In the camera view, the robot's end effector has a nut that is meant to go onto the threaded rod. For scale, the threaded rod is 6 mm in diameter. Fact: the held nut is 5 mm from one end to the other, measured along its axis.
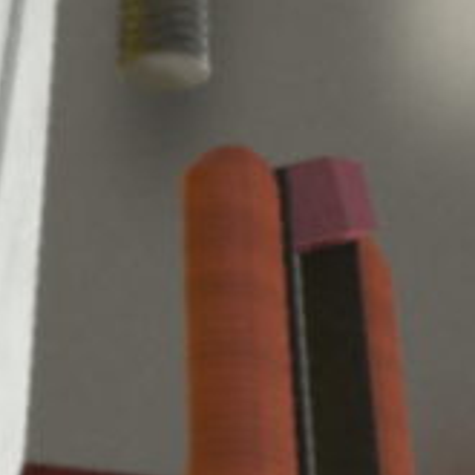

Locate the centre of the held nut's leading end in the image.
(283, 173)
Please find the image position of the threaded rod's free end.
(164, 74)
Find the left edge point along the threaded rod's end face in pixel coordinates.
(118, 76)
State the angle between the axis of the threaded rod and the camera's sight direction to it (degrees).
67 degrees
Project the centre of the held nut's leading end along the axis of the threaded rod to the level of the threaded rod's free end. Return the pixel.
(282, 152)
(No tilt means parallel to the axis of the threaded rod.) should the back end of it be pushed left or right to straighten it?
left
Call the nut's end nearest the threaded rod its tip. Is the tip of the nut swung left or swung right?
It's swung left.
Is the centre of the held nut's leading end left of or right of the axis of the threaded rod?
right
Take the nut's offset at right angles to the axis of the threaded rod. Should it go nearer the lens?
Yes
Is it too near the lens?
No
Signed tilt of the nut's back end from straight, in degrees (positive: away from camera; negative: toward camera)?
+12°
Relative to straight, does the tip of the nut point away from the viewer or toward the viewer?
toward
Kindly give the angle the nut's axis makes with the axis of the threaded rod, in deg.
16 degrees
